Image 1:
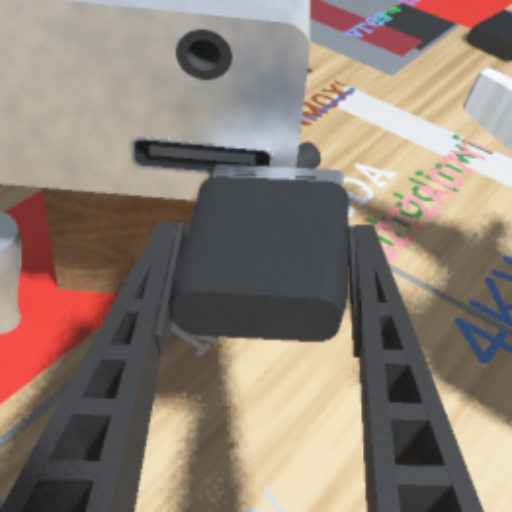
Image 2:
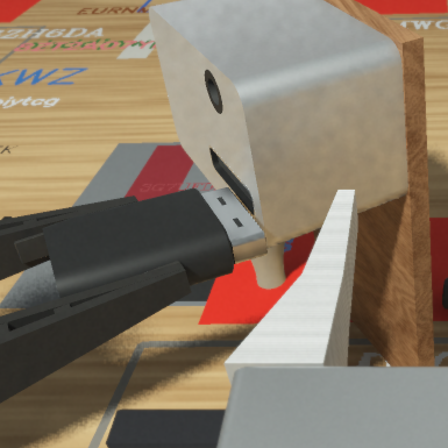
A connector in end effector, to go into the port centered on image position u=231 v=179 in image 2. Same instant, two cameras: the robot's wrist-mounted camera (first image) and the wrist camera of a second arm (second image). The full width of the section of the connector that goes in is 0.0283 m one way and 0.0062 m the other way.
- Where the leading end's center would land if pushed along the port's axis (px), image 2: (257, 215)
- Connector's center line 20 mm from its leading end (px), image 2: (160, 242)
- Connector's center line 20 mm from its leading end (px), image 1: (268, 236)
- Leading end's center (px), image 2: (246, 218)
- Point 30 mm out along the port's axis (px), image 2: (109, 220)
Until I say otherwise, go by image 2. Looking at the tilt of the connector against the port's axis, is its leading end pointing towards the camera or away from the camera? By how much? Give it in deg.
1° towards
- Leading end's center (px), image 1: (277, 178)
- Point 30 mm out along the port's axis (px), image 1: (184, 254)
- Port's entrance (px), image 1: (202, 158)
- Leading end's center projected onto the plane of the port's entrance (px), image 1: (277, 170)
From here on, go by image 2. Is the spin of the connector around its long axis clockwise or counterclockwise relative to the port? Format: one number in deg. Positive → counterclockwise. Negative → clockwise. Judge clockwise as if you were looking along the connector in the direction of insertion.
+5
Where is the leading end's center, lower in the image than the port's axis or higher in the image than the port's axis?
Lower
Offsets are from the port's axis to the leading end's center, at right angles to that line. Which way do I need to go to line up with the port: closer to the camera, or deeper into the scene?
Deeper into the scene.
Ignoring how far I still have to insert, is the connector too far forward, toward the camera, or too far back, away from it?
It's too far forward.
